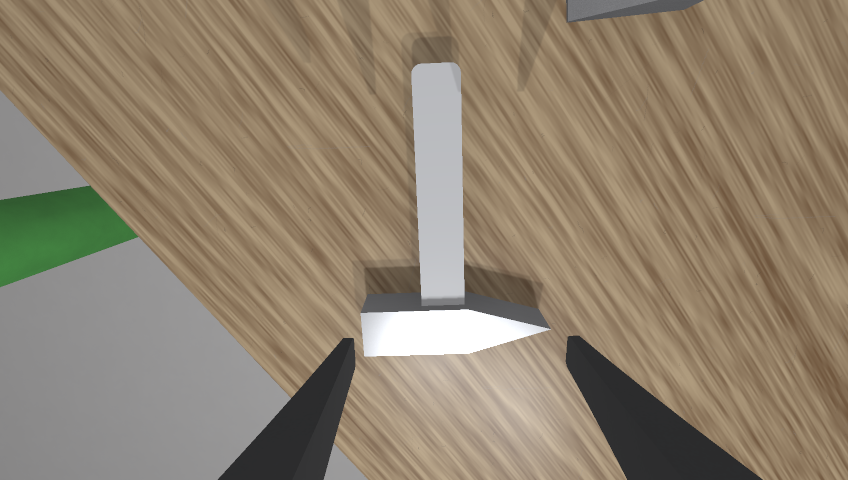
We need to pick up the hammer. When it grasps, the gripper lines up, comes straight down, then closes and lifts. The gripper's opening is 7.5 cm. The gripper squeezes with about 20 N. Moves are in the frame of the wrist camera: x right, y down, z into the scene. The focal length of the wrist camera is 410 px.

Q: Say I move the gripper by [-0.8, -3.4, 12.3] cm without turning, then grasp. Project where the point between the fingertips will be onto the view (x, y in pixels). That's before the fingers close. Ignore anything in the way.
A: [430, 247]

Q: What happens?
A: It swings in the fingers, since they grip too far from its center of mass.

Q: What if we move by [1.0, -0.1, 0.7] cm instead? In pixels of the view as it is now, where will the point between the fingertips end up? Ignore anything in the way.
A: [484, 341]

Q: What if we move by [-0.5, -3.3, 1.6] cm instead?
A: [444, 254]

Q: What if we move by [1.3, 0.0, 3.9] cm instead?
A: [481, 326]

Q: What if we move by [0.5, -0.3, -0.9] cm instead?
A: [478, 347]

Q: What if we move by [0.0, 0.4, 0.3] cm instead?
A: [459, 358]

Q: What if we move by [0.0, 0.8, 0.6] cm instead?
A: [458, 367]

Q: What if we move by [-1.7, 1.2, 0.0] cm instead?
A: [411, 383]

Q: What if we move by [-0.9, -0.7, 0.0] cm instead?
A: [433, 330]
